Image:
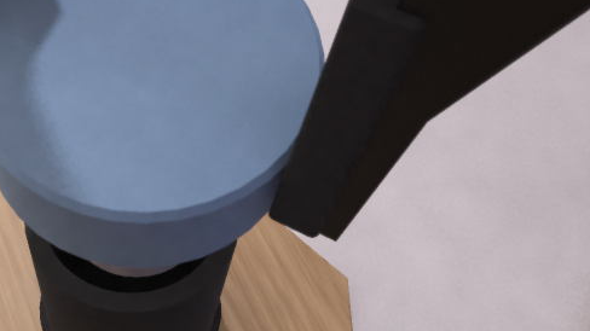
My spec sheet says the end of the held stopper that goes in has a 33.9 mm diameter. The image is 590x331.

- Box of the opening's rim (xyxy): [44, 140, 219, 292]
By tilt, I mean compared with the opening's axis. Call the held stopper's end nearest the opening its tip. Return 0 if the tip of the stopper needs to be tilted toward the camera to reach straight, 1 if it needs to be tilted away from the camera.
0
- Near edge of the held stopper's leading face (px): [134, 276]
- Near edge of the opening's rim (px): [129, 292]
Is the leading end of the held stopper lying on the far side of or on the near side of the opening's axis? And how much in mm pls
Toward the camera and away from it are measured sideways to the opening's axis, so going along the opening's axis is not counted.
1 mm to the near side
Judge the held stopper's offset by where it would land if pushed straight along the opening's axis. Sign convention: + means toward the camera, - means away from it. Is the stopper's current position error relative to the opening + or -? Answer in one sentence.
The error is +.
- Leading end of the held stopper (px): [135, 212]
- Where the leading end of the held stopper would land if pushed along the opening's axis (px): [135, 216]
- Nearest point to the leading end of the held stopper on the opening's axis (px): [131, 209]
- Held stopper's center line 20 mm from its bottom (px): [138, 158]
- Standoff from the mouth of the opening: 2 mm
